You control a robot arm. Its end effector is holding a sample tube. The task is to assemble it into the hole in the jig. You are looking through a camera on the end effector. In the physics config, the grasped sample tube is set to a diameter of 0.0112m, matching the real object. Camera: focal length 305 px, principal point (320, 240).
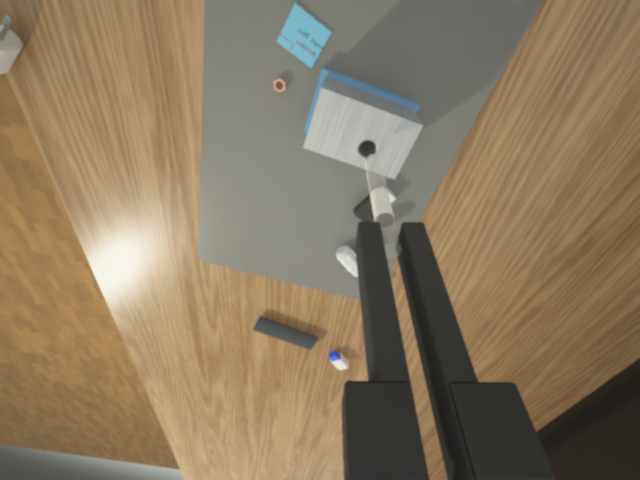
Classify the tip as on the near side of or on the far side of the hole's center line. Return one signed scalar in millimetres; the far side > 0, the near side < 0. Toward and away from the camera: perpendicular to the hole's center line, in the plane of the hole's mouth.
+0.5
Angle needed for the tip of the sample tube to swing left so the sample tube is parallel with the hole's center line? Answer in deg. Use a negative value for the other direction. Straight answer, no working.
-2
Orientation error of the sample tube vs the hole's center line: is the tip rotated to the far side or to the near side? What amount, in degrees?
near side, 9°
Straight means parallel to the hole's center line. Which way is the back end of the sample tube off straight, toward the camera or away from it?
Away from the camera, by 9°.
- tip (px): (371, 155)
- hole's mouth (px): (367, 149)
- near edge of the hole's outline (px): (366, 141)
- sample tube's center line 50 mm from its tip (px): (379, 196)
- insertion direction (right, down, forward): [0.08, -0.60, 0.79]
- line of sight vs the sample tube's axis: 31°
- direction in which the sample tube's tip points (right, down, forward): [0.01, -0.71, 0.70]
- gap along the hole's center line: 12.1 mm
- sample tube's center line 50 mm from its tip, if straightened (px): (375, 186)
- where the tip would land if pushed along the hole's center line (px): (370, 149)
